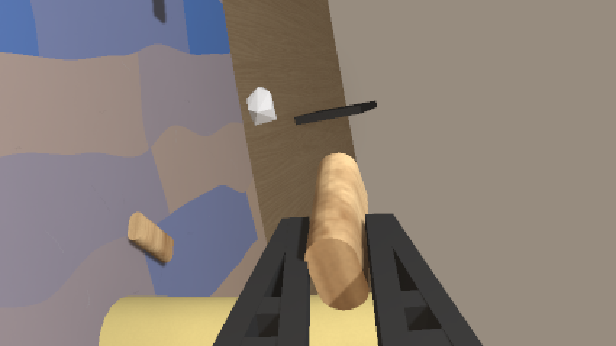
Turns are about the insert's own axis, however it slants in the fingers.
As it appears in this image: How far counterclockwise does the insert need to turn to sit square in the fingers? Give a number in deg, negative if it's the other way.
-16
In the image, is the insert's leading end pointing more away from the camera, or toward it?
away
